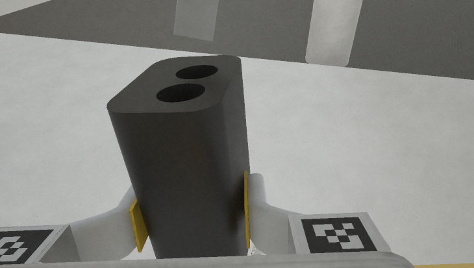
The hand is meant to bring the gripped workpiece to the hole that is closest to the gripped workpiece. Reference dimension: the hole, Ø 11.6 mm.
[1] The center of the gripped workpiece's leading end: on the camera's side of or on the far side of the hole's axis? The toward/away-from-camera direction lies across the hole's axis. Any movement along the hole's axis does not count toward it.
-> far side

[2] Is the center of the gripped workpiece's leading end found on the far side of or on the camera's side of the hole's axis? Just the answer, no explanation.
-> far side

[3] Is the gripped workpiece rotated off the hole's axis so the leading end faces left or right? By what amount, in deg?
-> 17° left

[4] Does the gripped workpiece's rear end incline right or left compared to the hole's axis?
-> right

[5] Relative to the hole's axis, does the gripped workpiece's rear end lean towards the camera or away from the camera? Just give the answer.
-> away

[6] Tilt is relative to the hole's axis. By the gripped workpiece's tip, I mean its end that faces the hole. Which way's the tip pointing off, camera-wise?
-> Toward the camera.
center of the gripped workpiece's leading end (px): (193, 37)
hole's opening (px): (196, 71)
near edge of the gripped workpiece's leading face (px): (194, 38)
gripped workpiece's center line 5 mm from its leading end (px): (195, 18)
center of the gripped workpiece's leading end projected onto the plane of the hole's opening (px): (197, 66)
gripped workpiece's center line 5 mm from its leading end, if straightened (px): (190, 18)
